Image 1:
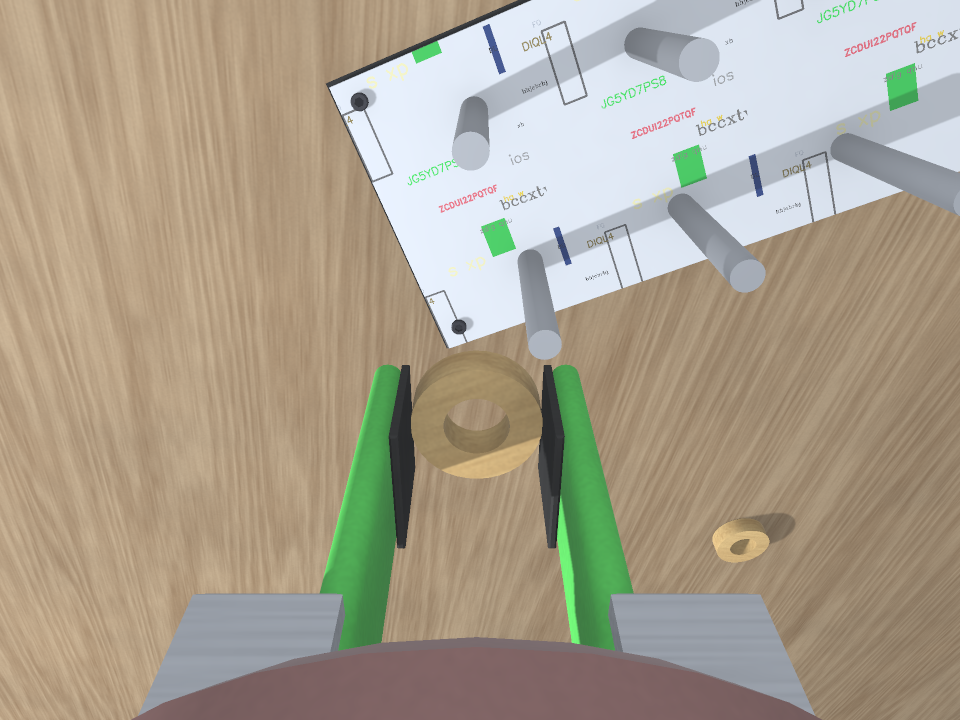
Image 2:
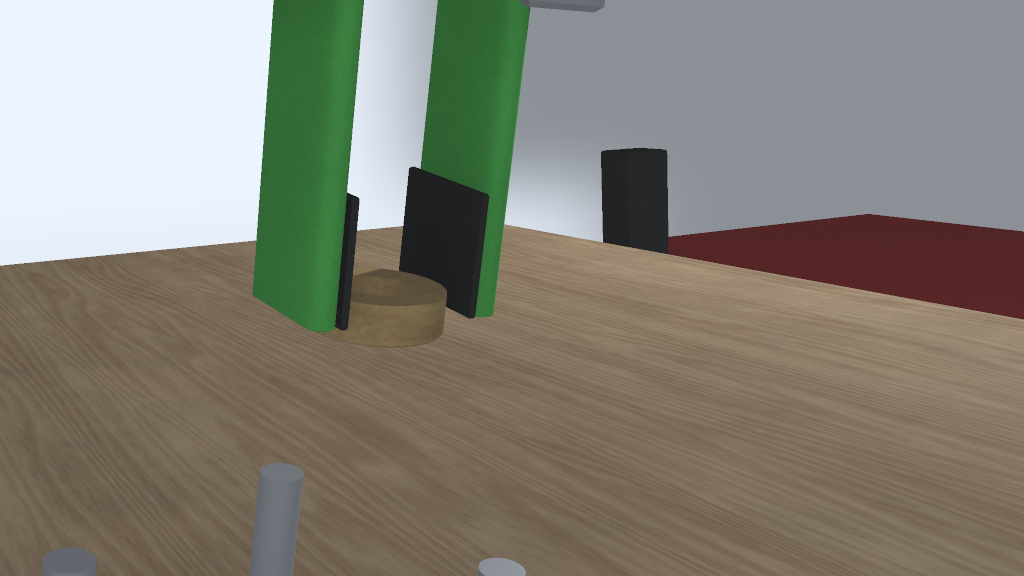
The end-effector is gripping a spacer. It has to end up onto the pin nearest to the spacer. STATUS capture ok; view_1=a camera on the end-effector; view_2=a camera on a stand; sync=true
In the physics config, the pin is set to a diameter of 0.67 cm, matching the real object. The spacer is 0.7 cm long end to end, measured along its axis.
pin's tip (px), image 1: [545, 344]
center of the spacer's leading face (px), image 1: [476, 404]
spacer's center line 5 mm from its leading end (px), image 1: [476, 421]
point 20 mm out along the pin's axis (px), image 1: [554, 395]
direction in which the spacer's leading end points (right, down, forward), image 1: [0.00, -0.49, 0.87]
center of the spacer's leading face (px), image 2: [373, 326]
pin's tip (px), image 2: [281, 472]
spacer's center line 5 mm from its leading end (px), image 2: [376, 295]
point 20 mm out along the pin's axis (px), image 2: [295, 351]
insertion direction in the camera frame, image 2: [-0.15, 0.95, 0.28]
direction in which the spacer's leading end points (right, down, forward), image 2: [-0.12, 0.96, 0.25]
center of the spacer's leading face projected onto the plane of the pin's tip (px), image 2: [357, 460]
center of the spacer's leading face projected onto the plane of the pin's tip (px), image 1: [477, 345]
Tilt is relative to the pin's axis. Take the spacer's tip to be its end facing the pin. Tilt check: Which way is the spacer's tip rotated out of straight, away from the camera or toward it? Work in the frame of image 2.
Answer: The tip is rotated 2° toward the camera.
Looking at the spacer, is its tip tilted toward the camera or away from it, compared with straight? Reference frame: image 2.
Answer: toward
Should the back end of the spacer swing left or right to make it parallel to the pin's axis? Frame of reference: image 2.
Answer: right
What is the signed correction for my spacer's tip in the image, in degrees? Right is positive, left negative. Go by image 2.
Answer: -2°
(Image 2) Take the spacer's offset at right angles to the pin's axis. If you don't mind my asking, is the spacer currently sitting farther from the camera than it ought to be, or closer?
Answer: farther
